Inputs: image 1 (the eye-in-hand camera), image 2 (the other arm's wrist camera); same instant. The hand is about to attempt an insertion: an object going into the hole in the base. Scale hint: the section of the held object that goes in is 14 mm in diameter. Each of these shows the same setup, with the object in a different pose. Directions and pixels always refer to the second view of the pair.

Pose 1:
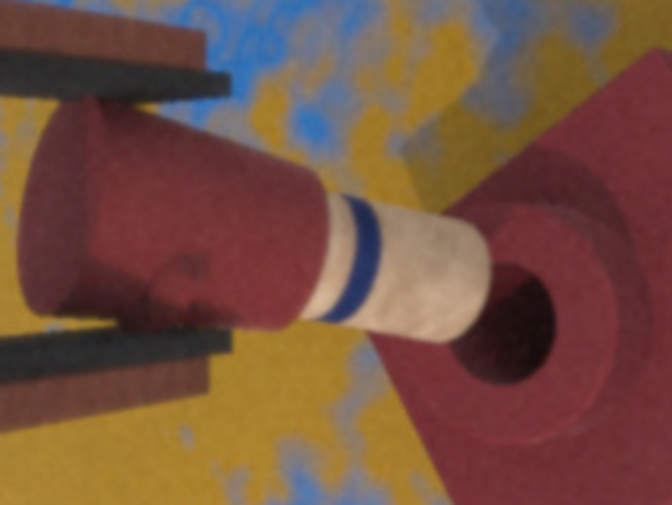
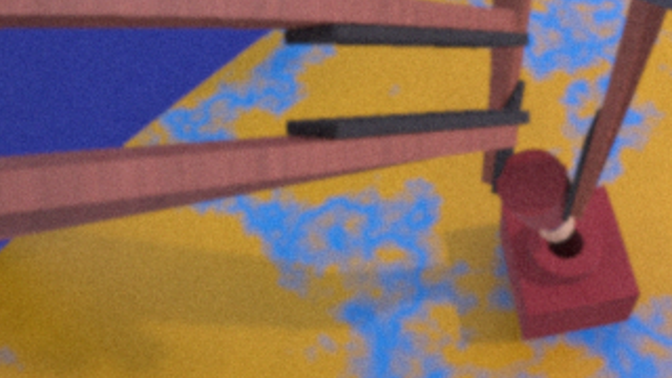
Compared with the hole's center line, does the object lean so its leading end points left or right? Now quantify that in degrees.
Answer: Right, 12°

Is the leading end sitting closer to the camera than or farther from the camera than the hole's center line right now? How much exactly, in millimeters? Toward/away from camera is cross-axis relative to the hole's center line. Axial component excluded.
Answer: Farther, 1 mm
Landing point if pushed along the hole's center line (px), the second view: (553, 237)
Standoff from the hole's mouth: 11 mm

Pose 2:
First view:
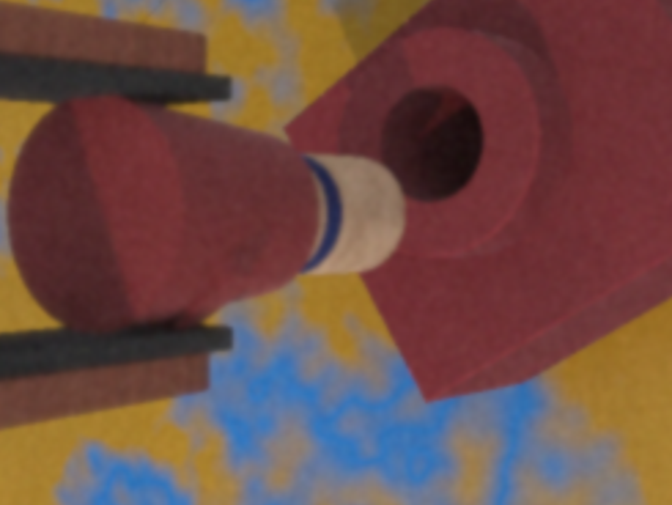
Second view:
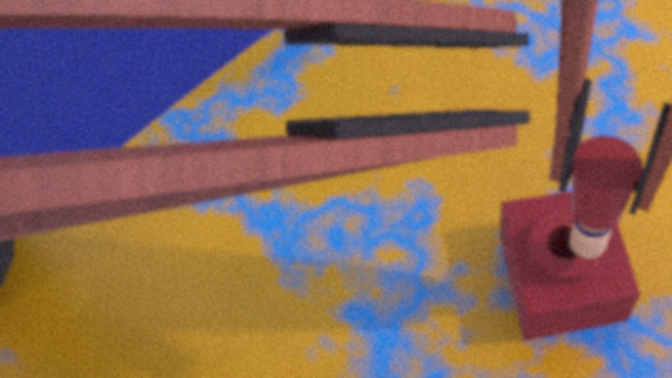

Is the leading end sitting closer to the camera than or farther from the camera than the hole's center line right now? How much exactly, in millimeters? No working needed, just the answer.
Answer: Closer, 4 mm
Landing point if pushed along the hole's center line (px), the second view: (584, 256)
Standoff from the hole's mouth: 11 mm

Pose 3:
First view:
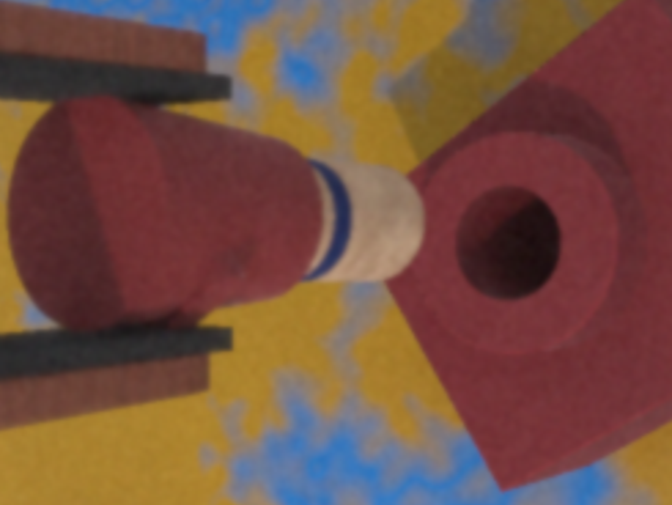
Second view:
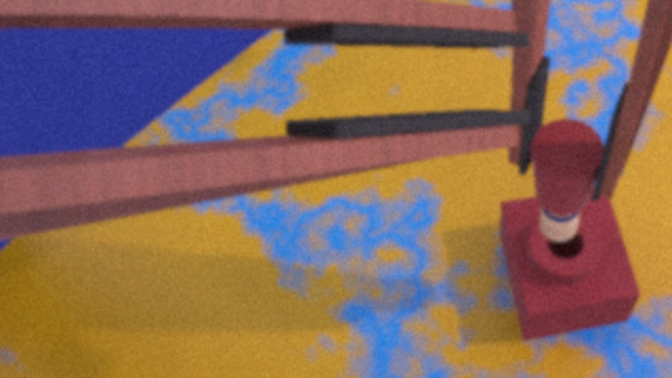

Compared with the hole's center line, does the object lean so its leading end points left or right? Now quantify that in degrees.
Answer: Right, 2°

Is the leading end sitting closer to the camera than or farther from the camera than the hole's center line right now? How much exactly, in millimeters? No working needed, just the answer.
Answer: Closer, 5 mm
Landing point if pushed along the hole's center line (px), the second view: (553, 252)
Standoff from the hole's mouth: 21 mm

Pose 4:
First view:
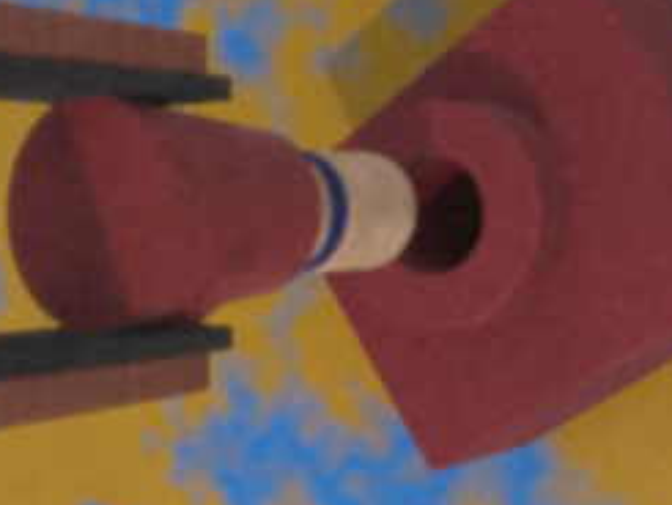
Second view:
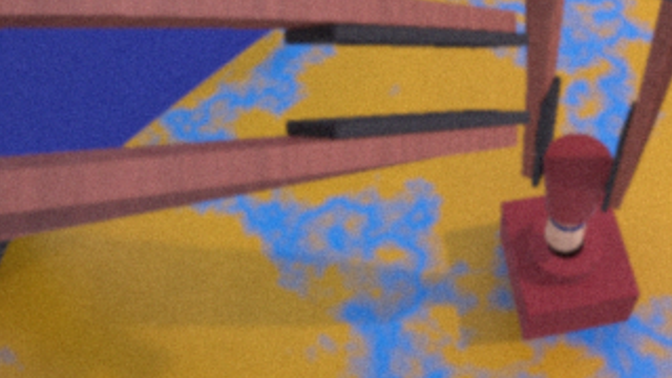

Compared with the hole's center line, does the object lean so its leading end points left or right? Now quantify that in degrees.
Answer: 0°

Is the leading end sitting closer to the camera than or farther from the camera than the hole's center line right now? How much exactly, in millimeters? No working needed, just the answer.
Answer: Closer, 3 mm
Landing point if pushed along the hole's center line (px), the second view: (561, 247)
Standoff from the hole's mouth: 10 mm

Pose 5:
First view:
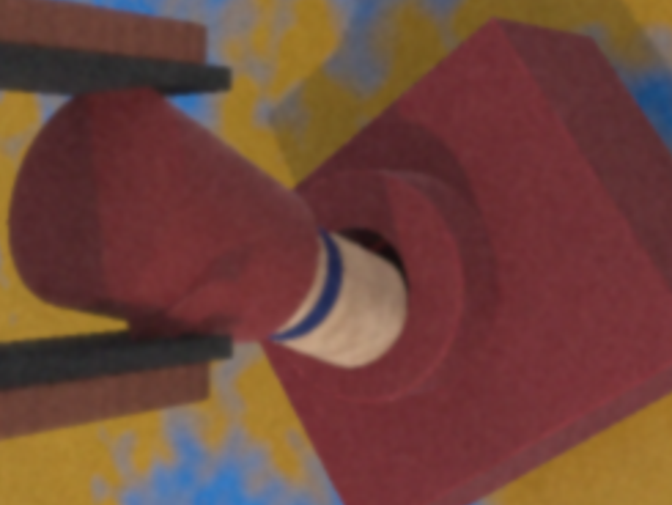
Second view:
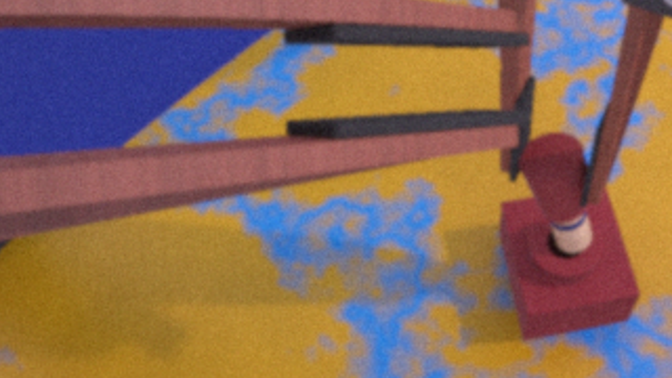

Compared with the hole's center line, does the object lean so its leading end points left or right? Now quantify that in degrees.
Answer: Right, 17°

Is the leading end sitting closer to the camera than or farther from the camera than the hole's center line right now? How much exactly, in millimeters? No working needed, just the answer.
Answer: Farther, 1 mm
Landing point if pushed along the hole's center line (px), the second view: (573, 241)
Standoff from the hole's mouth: 2 mm
